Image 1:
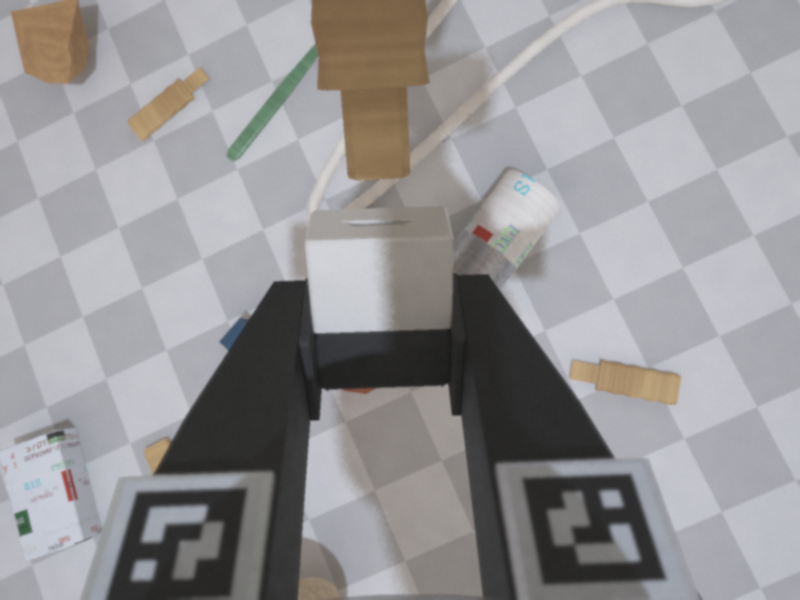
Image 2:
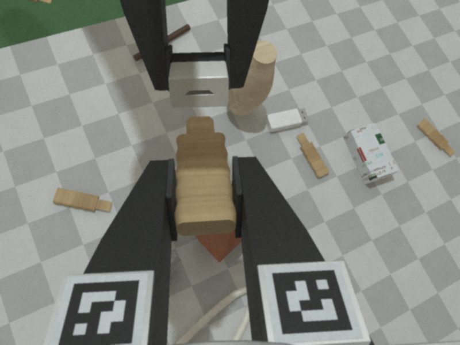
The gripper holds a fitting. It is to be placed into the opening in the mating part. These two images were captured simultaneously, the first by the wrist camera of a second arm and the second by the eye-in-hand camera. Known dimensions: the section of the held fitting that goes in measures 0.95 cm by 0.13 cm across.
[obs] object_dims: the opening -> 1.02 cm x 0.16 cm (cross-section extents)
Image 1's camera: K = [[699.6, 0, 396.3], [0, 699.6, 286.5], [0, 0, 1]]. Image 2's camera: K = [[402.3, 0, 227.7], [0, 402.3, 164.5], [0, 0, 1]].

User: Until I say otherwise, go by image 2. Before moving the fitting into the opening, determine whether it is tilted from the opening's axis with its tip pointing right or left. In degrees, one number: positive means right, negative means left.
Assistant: -1

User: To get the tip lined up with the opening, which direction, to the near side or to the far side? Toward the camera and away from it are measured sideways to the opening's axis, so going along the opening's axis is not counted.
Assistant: near side

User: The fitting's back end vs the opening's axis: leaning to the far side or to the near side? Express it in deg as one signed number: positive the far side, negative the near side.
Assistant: 3
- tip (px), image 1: (379, 178)
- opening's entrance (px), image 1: (378, 222)
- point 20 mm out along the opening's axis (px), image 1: (373, 79)
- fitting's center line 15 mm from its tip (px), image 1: (372, 75)
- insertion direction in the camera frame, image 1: [0.02, 0.87, 0.49]
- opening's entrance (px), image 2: (199, 92)
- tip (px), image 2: (199, 118)
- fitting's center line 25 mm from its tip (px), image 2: (202, 161)
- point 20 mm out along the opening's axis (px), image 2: (199, 120)
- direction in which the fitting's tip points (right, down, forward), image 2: [-0.09, -0.61, 0.79]
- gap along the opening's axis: 4 mm
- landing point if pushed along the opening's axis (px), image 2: (199, 113)
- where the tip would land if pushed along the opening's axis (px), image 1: (379, 201)
